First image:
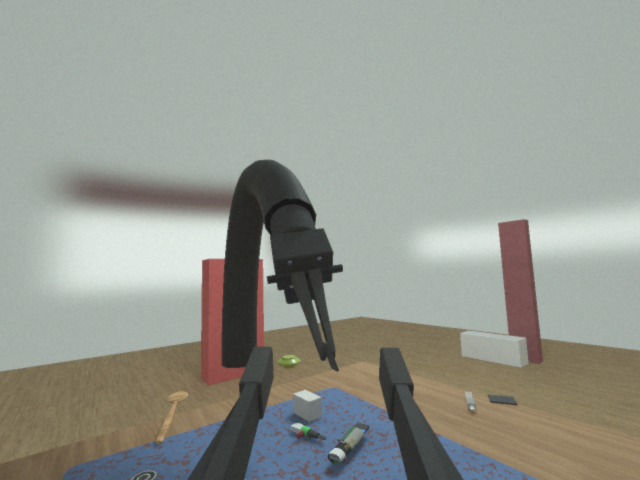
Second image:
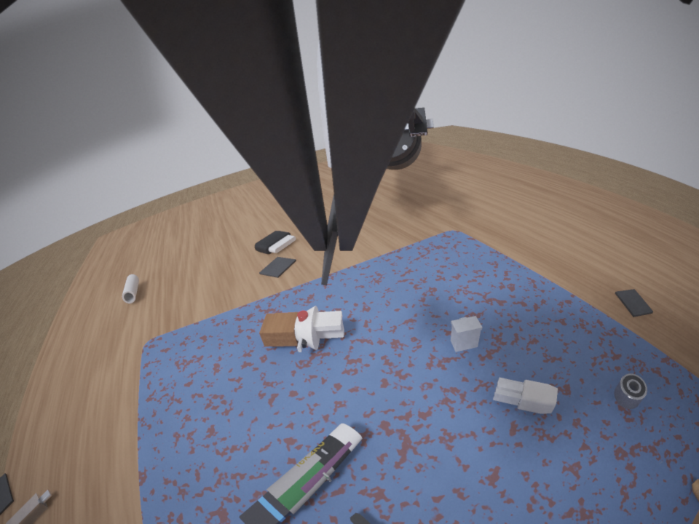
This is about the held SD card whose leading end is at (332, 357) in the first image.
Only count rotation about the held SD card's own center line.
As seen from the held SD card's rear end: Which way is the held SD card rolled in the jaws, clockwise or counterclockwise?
Clockwise

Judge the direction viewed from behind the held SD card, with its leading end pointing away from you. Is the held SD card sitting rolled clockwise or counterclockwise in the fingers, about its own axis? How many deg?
11° clockwise
